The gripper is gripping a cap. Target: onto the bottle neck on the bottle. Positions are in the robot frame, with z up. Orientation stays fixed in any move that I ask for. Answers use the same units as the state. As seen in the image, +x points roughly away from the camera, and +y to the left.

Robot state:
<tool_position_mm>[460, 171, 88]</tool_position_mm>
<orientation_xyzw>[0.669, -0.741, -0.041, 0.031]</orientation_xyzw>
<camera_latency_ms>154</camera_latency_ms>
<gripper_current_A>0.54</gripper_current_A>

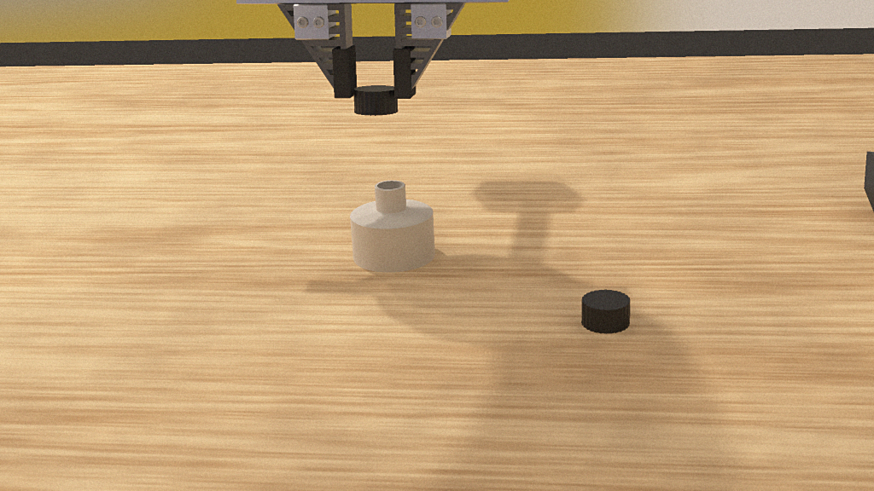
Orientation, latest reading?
[0.669, -0.741, -0.041, 0.031]
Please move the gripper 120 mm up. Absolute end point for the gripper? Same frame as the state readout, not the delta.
[460, 171, 208]
